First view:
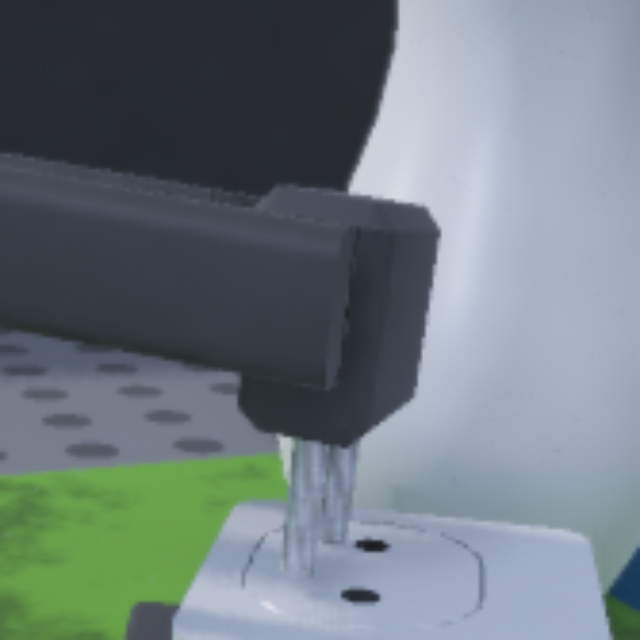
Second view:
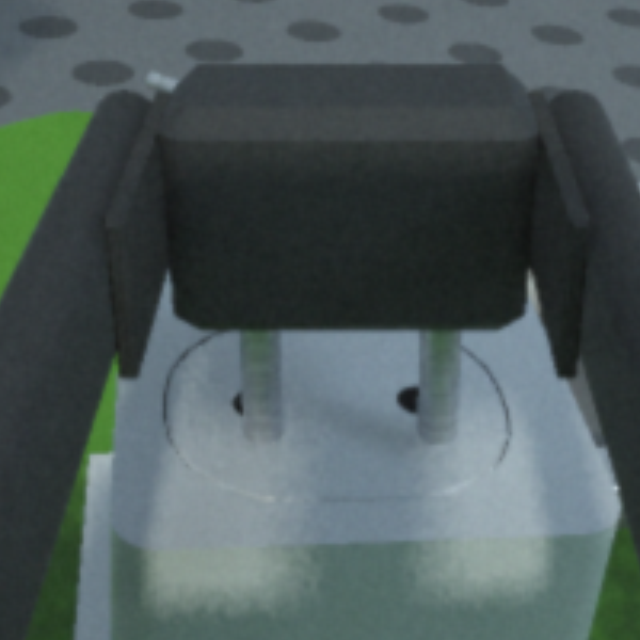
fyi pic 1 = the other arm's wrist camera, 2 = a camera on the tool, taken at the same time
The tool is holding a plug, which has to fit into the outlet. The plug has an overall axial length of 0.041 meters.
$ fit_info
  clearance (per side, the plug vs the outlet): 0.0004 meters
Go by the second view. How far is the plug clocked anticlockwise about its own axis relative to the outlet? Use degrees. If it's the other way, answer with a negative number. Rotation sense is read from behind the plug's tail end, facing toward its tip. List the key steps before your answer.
Across its tip, its midline runs from (244, 435) to (456, 435)
Matched to the outlet, that would run from (244, 445) to (454, 426)
So it's rolled about 8° clockwise
=> -8
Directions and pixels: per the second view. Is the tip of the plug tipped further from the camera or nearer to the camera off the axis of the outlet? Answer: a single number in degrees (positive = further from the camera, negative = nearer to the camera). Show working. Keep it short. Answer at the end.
If it were straight, the plug would be seen about 49° from end-on
It's seen about 52° from end-on
Its tail end leans 52 - 49 = 3° further from the camera, so its tip points nearer to the camera
=> -3
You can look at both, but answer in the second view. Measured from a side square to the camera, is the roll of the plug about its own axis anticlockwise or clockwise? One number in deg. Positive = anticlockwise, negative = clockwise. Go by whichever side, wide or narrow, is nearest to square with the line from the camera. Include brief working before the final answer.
Across its tip, its midline runs from (244, 435) to (456, 435)
Square to the camera, that would run from (244, 436) to (456, 435)
So it's rolled about 1° clockwise
=> -1
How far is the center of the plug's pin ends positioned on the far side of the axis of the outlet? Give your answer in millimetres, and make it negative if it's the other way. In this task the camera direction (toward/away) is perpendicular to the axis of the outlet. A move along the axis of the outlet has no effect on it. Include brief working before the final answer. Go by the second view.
The second view: tip at (350, 435), outlet at (337, 401)
The first view: tip at (314, 557), outlet at (366, 569)
Let g be the gap along the axis, d the offset away from the second view's camera, and s the offset to the right in the second view
s ≈ 1.9 mm
In the second view it looks -3.4 mm out along the axis: 0.77 g + 0.63 d - 0.01 s = -3.4
In the first view it looks -7.1 mm across the axis (right is positive): 0.97 d - 0.24 s = -7.1
Solving: g = 1.2 mm, d = -6.8 mm
=> -6.8
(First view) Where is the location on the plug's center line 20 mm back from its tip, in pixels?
(334, 396)
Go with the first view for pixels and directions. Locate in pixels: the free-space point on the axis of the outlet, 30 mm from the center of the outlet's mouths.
(386, 323)
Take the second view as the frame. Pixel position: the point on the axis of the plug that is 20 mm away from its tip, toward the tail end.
(350, 278)
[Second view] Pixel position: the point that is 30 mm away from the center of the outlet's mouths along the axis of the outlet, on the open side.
(361, 174)
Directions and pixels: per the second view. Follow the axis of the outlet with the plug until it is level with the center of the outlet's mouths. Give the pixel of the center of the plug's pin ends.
(349, 444)
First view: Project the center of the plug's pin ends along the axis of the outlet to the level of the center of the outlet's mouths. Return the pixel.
(314, 565)
